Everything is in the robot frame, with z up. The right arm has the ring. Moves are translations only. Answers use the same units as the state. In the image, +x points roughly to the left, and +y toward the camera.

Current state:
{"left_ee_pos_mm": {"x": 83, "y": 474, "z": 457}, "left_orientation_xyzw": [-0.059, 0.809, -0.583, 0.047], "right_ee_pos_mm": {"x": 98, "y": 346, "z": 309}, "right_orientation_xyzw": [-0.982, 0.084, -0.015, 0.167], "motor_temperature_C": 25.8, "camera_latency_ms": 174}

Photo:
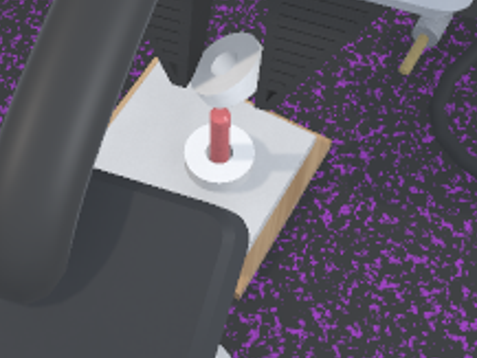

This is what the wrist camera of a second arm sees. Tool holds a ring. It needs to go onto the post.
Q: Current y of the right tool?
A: 346
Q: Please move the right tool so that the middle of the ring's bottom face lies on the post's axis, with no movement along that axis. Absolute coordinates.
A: {"x": 102, "y": 347, "z": 309}
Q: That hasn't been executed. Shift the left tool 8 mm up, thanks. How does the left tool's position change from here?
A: {"x": 0, "y": 0, "z": 8}
